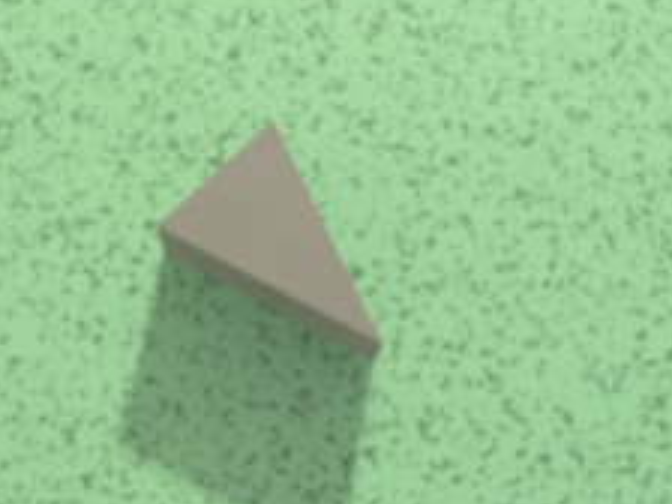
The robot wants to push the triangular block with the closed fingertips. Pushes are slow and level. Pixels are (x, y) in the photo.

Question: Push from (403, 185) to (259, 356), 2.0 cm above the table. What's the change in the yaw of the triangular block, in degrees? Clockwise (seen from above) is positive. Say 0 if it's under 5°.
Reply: 52
